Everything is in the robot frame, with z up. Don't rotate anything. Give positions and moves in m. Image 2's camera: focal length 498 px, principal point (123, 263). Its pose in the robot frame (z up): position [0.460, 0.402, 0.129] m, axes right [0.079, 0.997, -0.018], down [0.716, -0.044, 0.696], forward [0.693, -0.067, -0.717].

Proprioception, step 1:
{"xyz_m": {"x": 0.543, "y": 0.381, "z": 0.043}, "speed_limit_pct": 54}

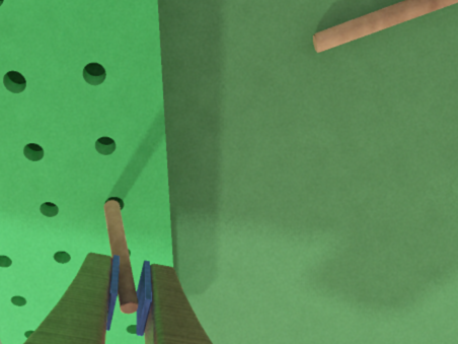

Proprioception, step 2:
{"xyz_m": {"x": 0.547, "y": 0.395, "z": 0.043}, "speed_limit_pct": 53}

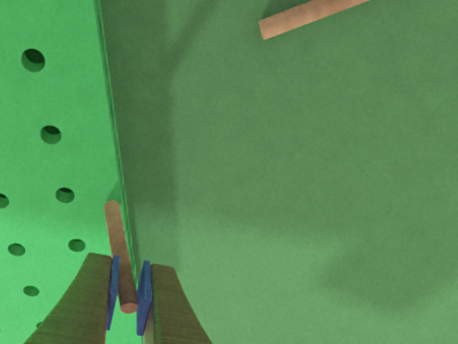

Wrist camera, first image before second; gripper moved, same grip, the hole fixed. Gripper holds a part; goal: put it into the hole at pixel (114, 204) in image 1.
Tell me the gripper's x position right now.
0.547
